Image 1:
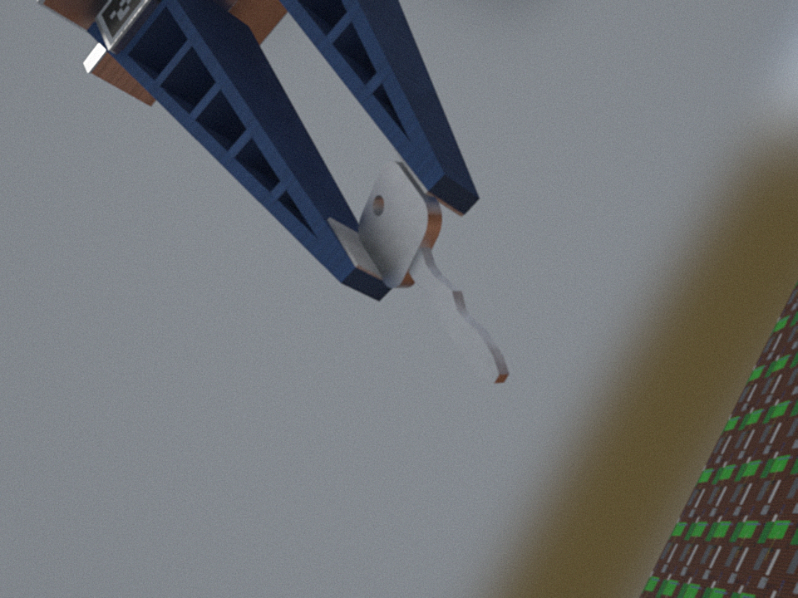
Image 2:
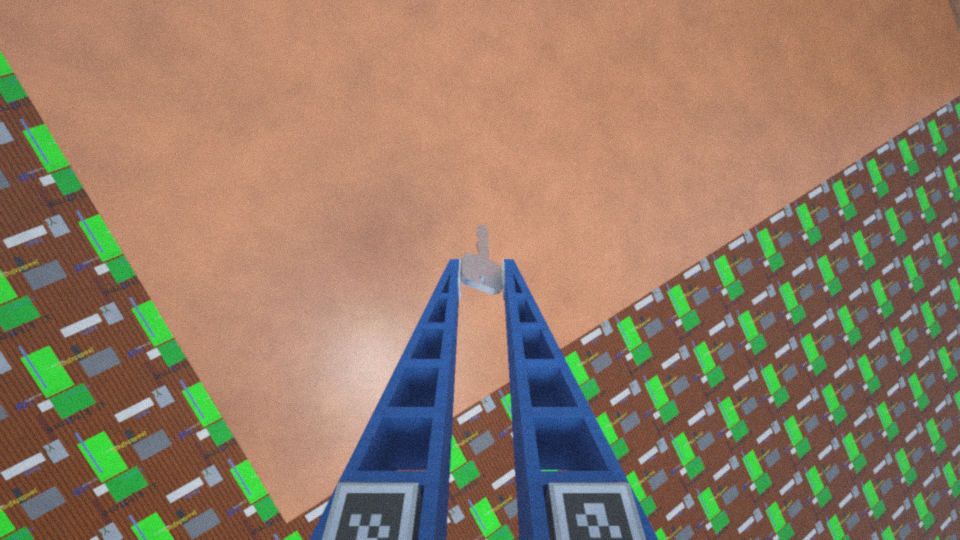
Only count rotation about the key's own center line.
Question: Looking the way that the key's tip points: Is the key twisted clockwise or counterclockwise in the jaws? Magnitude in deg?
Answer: Clockwise, 24.2°
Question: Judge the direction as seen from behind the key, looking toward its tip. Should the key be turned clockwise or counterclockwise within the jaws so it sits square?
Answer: Counterclockwise
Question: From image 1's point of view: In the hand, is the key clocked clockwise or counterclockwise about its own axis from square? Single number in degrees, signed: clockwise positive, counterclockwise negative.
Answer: -24.2
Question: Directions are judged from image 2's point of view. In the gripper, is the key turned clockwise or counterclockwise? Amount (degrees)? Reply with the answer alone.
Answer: Clockwise, 24.2°
